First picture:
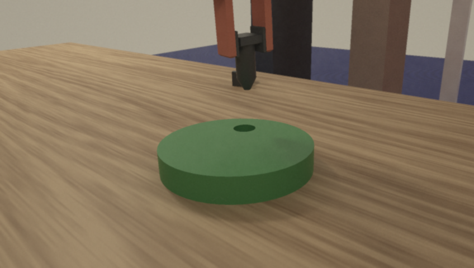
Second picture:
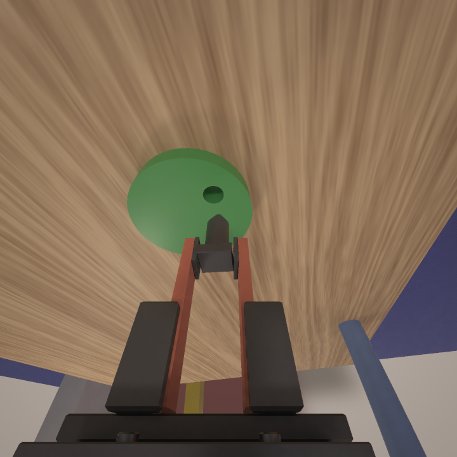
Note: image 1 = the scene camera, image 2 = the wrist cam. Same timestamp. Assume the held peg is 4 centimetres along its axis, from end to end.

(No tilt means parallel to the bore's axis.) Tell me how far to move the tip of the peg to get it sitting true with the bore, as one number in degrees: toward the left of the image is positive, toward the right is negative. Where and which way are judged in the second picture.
2.3°
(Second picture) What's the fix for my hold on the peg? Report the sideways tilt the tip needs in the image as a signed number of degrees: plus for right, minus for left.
-2.3°
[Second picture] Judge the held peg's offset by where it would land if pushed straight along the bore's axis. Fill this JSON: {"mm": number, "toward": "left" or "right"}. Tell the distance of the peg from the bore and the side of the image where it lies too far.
{"mm": 4.2, "toward": "right"}
